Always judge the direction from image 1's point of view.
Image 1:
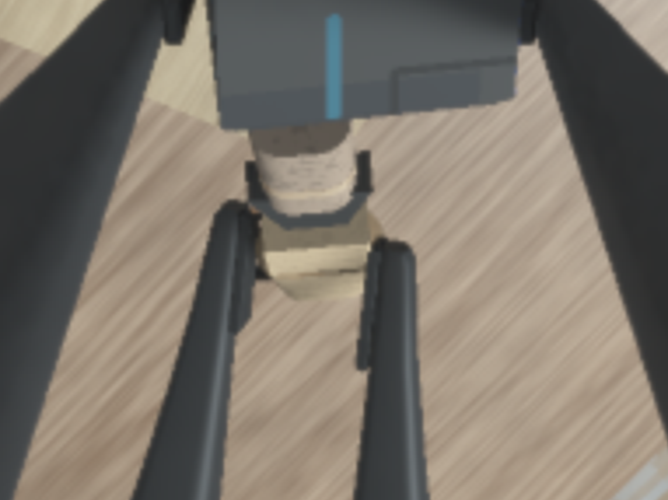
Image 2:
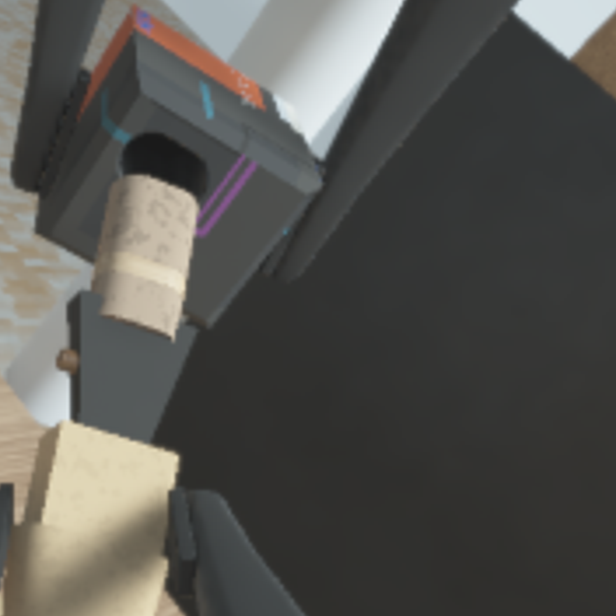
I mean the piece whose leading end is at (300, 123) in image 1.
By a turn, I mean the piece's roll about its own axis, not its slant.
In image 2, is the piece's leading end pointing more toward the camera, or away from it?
Away
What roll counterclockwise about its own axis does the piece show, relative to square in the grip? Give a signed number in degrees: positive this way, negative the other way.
+21.0
